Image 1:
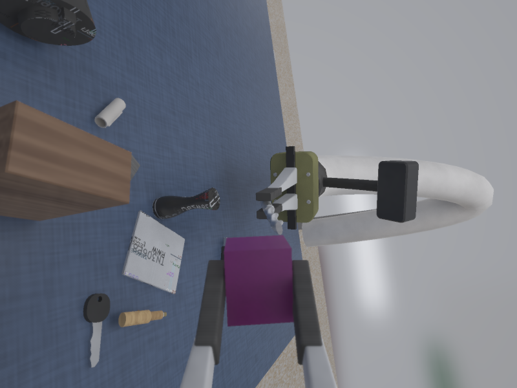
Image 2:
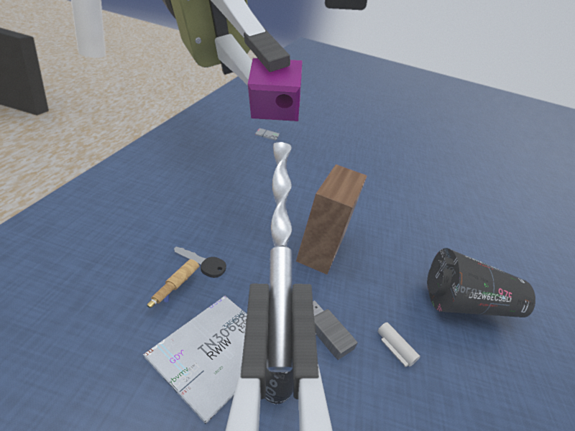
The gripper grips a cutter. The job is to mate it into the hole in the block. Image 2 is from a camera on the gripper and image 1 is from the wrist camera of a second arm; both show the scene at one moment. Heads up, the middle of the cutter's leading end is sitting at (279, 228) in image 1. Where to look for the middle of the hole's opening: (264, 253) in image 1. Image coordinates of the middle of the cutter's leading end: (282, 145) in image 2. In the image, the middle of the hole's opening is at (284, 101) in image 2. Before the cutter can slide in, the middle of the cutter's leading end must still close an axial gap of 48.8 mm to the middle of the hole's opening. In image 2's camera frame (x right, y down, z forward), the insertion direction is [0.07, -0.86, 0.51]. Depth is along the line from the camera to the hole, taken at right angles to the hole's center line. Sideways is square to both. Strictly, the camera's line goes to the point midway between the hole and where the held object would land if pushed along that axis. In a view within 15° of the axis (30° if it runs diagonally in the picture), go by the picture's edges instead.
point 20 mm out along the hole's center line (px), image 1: (261, 243)
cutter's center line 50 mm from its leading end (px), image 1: (270, 212)
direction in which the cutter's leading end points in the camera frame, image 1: [0.08, 0.15, -0.99]
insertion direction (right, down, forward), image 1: [0.06, 0.08, -0.99]
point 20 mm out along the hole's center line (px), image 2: (281, 124)
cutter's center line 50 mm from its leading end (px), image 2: (281, 232)
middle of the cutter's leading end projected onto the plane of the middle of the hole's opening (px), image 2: (288, 82)
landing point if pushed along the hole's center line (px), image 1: (291, 246)

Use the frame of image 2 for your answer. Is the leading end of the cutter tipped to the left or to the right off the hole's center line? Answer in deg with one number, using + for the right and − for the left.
-4.0

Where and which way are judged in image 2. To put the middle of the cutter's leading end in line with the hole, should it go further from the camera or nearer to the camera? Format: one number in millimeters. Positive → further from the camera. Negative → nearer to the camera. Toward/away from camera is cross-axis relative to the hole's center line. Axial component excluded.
+14.1

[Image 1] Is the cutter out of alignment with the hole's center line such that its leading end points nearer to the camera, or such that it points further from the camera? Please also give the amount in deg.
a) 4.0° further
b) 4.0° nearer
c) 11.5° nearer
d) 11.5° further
a

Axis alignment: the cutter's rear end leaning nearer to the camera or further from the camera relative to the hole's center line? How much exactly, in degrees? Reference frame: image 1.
nearer, 4.0°
